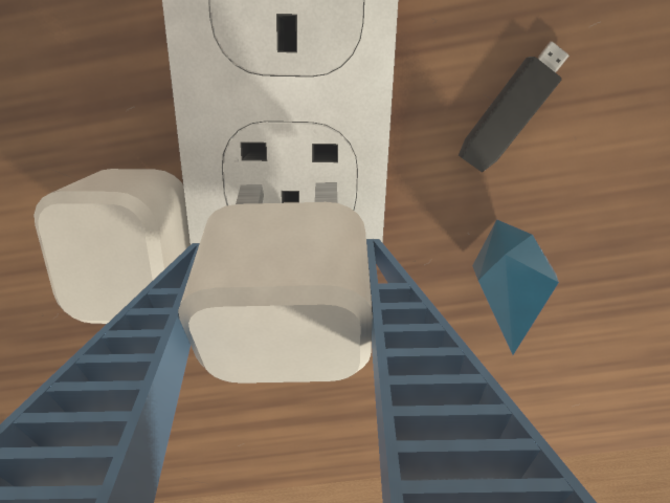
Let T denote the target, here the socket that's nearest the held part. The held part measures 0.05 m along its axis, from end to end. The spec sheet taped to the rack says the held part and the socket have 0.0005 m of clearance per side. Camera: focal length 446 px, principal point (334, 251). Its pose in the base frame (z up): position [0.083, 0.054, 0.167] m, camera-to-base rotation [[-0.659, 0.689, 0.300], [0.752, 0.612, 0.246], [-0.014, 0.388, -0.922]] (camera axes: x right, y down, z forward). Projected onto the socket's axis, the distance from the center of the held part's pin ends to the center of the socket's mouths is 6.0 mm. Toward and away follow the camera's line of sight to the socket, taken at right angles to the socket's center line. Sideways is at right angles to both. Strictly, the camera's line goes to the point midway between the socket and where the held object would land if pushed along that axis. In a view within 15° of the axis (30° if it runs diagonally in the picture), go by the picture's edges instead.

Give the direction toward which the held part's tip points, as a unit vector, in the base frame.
[-0.25, -0.24, -0.94]
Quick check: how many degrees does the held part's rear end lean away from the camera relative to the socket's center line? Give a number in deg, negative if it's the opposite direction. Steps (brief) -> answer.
Tip at (292, 213)
30 mm back along its center line: (285, 284)
If it were straight, that would be at (280, 250)
The difference has a component of 33.7 px away from the camera
At about 3.53 px/mm, that's 33.7 / 3.53 = 9.5 mm
Its rear end leans asin(9.5 / 30) = 18° that way, so its tip points toward the camera
So: 18
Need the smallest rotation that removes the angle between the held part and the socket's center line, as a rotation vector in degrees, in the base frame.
[14, -15, 0]
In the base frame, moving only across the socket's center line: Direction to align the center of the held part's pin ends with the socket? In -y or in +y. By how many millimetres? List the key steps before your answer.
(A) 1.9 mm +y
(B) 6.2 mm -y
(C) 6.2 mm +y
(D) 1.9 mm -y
Move right ≈ -4.1 mm, along [-0.33, 0.94, 0.00]
Move away from the camera ≈ -7.2 mm, along [0.94, 0.33, 0.00]
y: -4.1 × 0.94 + -7.2 × 0.33 = -6.2 mm
So: B
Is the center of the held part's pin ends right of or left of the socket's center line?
right
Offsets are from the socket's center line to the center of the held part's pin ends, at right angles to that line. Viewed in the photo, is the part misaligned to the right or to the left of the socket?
Right
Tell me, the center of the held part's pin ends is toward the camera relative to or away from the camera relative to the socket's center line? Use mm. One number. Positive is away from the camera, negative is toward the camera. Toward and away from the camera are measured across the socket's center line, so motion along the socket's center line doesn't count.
7.2
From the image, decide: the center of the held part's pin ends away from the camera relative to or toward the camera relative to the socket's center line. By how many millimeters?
away, 7.2 mm
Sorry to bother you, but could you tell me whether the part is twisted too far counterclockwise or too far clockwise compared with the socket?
Counterclockwise
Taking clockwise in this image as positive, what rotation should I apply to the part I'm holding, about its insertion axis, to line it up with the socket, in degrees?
+3°
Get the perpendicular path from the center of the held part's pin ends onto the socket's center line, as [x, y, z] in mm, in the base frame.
[-5.5, -6.3, 0.0]
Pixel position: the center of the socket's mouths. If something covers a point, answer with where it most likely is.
(290, 182)
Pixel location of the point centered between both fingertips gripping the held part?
(286, 249)
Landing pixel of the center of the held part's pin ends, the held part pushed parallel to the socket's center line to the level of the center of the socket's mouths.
(294, 207)
